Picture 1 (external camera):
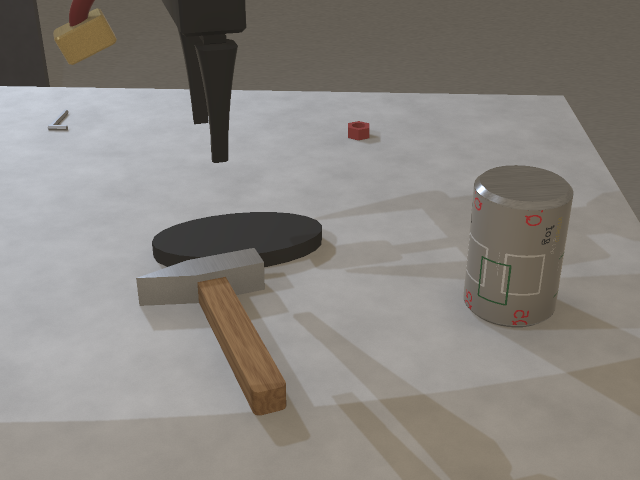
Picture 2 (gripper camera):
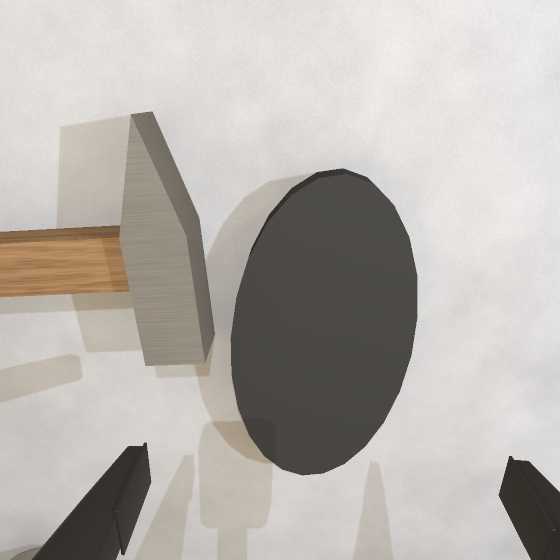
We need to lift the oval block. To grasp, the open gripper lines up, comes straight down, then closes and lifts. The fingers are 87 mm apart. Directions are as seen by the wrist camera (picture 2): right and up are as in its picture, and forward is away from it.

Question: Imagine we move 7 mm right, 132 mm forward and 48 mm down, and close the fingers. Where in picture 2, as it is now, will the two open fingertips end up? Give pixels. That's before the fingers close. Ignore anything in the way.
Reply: (232, 452) and (394, 458)

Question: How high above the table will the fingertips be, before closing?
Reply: 5 mm

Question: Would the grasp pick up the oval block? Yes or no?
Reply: No

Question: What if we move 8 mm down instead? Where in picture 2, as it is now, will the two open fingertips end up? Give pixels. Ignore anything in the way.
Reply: (149, 493) and (503, 507)
